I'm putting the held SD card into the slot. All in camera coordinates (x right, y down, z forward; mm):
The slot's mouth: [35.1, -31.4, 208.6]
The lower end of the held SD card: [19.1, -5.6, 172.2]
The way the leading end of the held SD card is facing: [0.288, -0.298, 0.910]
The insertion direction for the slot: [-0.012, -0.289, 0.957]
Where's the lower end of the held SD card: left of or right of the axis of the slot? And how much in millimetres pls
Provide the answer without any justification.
Left, 16.5 mm
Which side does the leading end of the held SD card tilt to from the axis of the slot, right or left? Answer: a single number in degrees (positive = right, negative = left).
17
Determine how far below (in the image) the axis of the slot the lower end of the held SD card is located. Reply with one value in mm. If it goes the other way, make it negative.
14.1
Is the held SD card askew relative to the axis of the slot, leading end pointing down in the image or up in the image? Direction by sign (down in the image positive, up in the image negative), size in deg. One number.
-1
